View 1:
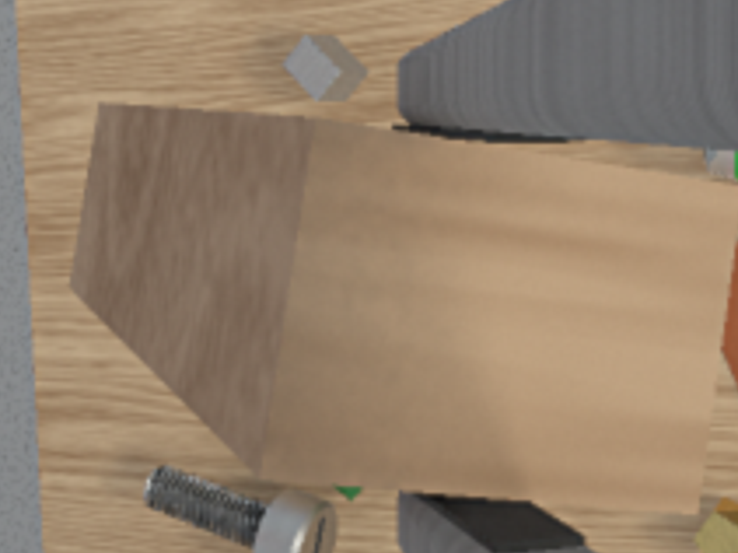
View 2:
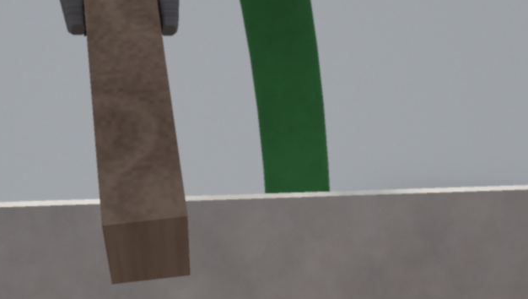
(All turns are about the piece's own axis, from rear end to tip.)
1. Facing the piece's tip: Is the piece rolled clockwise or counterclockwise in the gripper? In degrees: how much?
counterclockwise, 9.2°
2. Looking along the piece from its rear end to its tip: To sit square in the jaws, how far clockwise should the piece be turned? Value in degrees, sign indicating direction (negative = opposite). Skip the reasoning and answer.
-9.2
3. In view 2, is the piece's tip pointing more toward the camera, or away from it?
toward
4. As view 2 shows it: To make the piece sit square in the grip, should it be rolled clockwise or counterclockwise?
clockwise
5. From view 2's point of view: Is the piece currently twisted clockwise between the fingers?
no
